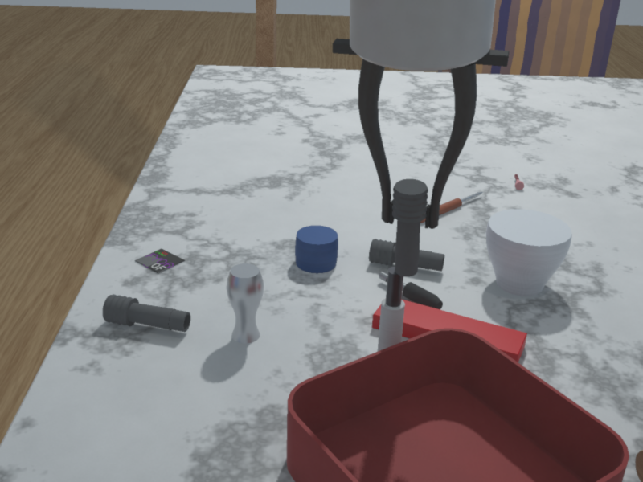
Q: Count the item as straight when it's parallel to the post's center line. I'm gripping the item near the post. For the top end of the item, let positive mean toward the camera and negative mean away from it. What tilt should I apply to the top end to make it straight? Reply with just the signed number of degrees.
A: -6
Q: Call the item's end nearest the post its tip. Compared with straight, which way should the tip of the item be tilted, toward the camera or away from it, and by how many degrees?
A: Toward the camera, 6°
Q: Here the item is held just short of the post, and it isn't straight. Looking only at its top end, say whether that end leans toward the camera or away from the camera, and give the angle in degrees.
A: Toward the camera, 6°
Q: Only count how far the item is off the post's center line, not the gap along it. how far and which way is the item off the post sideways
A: 6.4 mm right
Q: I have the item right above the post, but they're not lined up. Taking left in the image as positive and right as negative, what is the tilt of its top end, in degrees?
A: 2°
